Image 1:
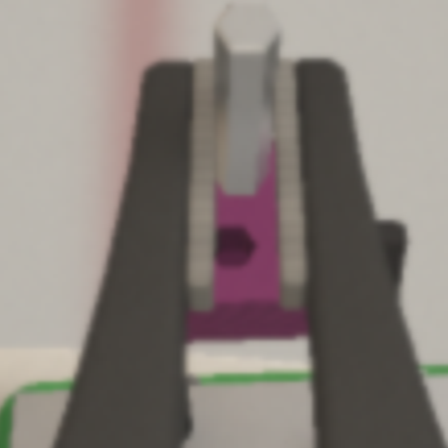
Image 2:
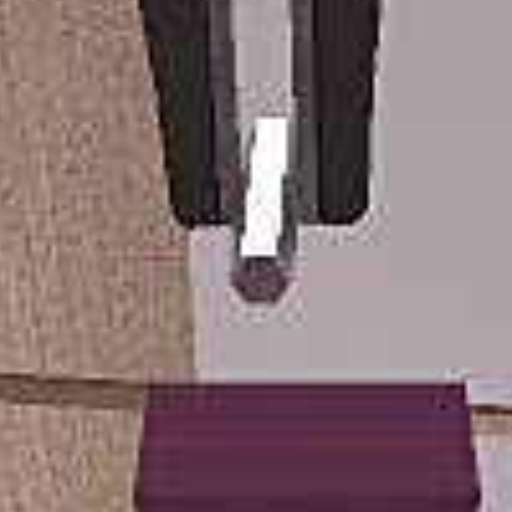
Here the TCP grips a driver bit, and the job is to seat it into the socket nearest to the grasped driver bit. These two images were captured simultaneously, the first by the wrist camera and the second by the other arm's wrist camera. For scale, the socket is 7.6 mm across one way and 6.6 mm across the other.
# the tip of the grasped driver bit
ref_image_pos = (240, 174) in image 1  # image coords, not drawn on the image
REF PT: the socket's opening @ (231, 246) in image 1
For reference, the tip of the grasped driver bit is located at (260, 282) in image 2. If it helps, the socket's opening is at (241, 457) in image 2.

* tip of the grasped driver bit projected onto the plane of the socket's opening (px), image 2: (253, 433)

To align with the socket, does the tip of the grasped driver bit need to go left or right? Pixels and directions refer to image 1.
left

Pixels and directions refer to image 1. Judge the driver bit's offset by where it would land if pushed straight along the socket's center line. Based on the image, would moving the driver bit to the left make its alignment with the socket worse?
No
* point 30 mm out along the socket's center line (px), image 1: (229, 142)
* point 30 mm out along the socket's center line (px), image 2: (250, 288)

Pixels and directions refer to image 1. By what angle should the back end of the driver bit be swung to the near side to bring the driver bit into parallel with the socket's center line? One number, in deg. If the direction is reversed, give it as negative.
-1
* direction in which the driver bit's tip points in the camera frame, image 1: [-0.03, 0.54, 0.84]

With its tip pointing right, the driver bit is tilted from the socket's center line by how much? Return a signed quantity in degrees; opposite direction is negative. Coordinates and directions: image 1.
-2

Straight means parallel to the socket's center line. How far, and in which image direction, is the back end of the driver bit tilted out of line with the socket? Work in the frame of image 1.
2° to the right
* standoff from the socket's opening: 26.7 mm

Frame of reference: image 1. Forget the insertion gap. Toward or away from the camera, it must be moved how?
Away from the camera
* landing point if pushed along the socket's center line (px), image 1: (241, 263)
